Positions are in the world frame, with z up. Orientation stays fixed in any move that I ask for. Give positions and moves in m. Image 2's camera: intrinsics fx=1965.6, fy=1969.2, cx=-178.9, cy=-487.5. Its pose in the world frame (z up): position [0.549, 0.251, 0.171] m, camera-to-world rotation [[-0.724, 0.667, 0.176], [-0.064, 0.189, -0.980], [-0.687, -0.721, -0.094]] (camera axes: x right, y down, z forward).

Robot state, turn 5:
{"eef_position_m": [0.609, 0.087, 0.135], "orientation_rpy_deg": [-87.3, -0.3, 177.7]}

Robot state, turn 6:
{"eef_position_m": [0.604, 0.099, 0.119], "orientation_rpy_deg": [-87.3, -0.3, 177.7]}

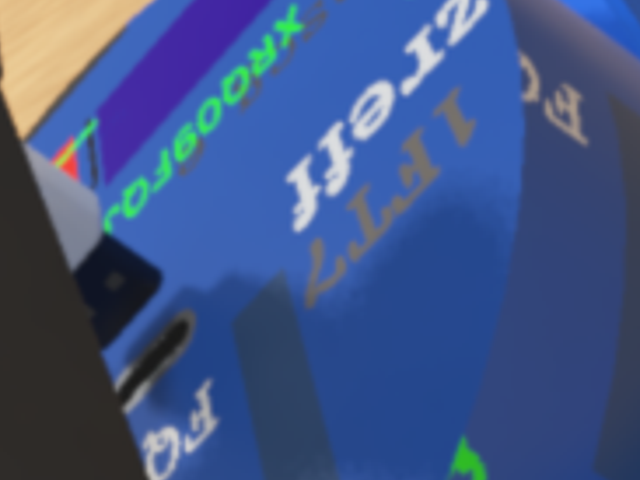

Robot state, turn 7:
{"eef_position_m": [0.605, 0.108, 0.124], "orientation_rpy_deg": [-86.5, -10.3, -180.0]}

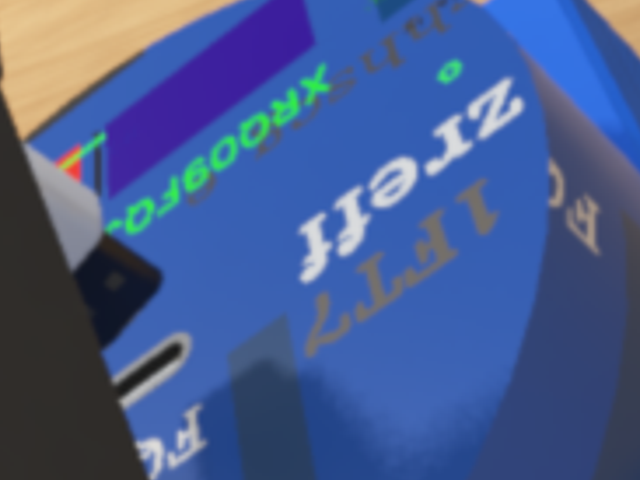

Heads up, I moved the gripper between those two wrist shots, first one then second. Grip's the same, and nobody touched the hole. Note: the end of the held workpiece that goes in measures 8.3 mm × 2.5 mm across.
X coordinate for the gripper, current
0.605 m
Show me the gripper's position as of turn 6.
[0.604, 0.099, 0.119]
